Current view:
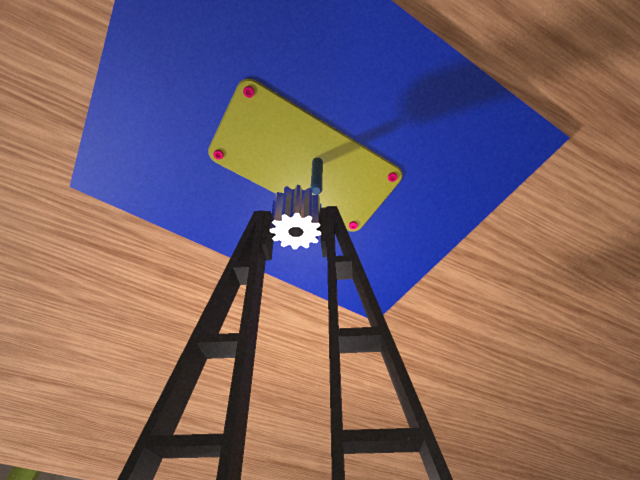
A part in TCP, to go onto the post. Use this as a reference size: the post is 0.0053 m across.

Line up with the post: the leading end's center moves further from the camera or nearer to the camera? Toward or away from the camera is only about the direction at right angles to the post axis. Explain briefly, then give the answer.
Leading end at [297, 203], post at [316, 190]
Gap along the axis ≈ 13.6 mm
Pushed straight on, it lands at [299, 186]
Its miss has a component of 2.3 px nearer to the camera
Scale that way ≈ 2.02 px/mm
Offset = 2.3 / 2.02 = 1.1 mm
Answer: Further

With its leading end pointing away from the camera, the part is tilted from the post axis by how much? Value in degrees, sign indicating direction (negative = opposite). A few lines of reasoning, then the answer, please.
If it were straight, the part would be seen about 32° from end-on
It's seen about 43° from end-on
Its tail end leans 43 - 32 = 11° further from the camera, so its leading end points nearer to the camera
Answer: -11

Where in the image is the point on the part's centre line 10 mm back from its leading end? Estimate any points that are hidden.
[296, 220]

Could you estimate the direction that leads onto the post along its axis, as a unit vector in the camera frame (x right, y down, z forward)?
[0.01, -0.60, 0.80]

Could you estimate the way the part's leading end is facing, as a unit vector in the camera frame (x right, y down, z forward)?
[0.00, -0.74, 0.67]

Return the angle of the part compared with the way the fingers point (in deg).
0

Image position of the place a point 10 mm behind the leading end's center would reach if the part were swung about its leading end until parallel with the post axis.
[295, 217]
